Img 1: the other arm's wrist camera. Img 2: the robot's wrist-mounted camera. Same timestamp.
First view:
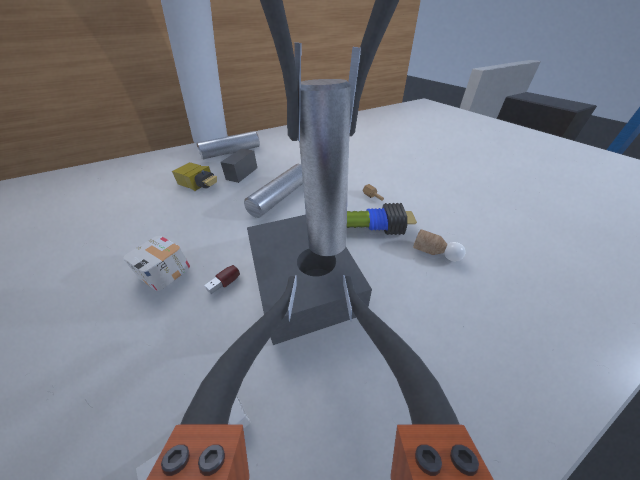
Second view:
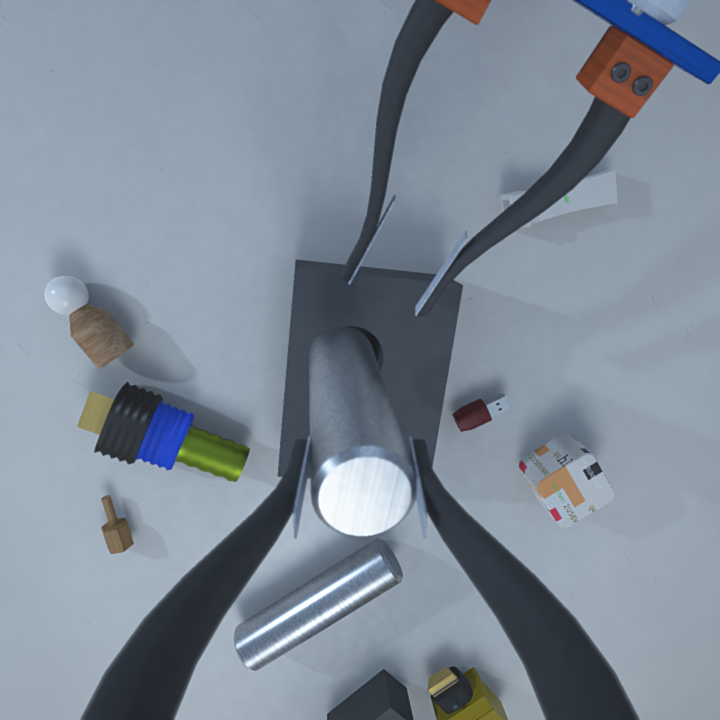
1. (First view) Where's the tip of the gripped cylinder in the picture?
[327, 245]
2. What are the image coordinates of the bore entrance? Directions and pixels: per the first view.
[316, 261]
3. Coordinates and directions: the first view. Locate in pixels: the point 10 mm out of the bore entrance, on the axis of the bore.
[316, 252]
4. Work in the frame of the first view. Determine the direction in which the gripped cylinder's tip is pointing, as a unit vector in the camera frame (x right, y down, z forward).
[0.04, 0.78, 0.62]
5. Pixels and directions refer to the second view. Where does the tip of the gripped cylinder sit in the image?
[341, 355]
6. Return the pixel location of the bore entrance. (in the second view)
[349, 359]
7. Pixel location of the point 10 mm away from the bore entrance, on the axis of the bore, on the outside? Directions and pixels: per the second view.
[351, 365]
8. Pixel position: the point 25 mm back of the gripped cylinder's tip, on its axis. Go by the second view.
[344, 378]
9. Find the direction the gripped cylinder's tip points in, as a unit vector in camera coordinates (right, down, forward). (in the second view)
[-0.09, -0.36, 0.93]
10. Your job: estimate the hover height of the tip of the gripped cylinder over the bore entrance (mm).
21.7
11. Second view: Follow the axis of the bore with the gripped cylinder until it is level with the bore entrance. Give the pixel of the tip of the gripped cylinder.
[337, 342]
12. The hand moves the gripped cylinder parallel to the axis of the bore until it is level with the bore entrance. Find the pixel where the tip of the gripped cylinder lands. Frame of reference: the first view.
[327, 265]
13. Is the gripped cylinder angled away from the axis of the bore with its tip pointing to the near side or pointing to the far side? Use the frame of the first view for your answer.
near side
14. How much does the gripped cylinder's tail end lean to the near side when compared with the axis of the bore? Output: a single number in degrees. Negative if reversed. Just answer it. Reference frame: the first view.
-4
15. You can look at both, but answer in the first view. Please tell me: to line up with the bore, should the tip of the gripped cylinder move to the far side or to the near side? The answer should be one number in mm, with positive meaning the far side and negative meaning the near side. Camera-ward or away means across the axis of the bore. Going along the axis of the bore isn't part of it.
+4.9
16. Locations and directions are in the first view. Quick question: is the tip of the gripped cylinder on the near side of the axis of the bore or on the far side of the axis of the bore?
near side
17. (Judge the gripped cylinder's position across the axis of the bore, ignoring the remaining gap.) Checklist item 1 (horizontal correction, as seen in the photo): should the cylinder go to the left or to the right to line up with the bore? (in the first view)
Left
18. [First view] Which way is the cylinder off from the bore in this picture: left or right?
right
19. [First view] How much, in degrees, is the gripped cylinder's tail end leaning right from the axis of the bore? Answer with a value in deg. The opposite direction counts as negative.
-1
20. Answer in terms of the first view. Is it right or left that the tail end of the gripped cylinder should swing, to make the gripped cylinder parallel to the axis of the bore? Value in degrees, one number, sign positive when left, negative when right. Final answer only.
-1
